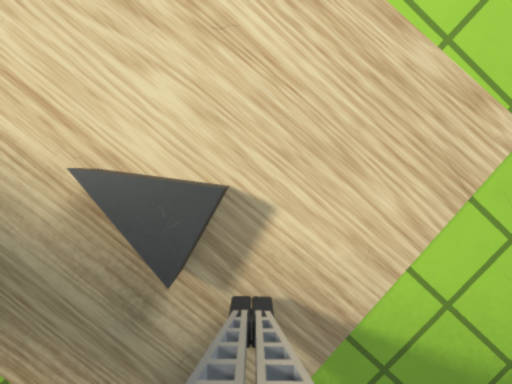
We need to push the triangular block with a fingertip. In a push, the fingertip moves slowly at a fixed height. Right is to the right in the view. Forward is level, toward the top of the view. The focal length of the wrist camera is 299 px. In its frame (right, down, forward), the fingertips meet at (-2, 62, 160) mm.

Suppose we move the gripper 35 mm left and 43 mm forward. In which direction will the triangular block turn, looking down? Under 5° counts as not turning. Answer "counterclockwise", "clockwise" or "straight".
straight
